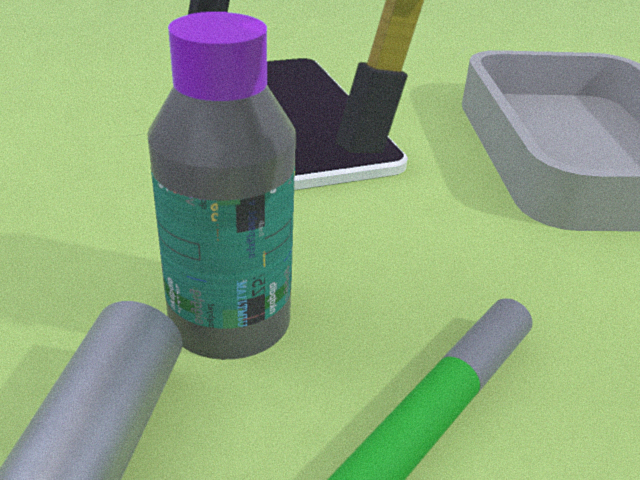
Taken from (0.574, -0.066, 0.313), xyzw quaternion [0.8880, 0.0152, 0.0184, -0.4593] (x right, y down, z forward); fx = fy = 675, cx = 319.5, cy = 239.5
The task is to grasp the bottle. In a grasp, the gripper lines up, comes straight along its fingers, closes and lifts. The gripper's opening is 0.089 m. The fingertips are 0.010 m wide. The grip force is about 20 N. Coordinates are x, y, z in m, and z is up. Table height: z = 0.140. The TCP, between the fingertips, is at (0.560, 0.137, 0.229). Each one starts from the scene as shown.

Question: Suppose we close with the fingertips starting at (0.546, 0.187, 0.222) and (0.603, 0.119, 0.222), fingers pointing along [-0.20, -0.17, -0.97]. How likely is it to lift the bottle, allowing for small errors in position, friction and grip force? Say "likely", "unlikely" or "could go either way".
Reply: unlikely

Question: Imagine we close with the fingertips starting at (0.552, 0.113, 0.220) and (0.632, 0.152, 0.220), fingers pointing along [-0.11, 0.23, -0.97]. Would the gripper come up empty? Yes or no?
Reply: Yes

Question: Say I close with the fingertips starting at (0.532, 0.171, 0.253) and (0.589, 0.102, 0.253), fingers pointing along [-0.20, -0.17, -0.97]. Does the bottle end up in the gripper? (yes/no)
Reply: no
